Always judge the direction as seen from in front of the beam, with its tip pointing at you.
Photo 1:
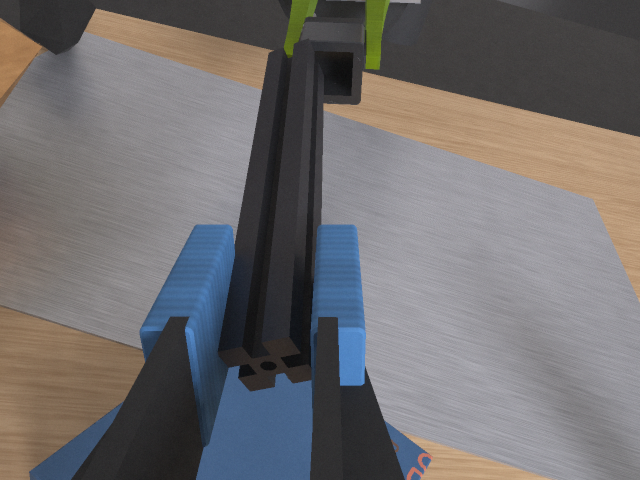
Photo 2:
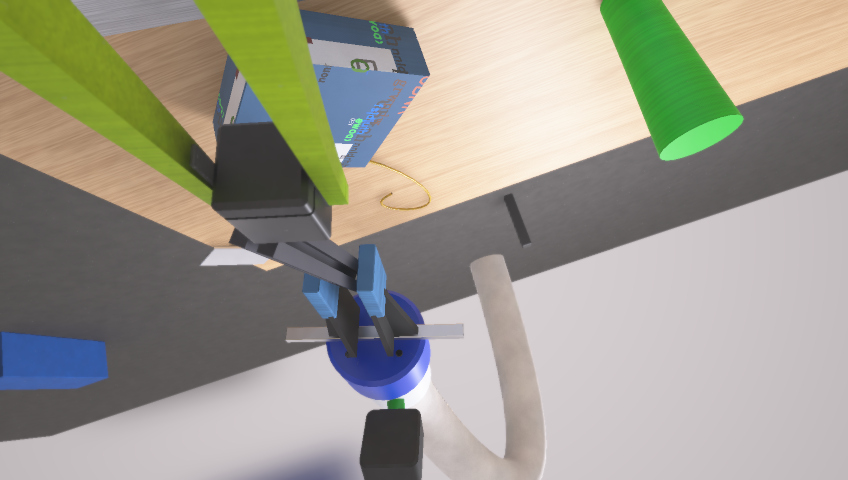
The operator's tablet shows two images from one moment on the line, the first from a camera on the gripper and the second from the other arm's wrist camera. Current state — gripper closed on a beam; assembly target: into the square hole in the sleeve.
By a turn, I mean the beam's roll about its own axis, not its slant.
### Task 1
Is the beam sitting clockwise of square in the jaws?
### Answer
yes
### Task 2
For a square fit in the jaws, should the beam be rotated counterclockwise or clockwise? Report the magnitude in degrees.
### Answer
counterclockwise, 20°
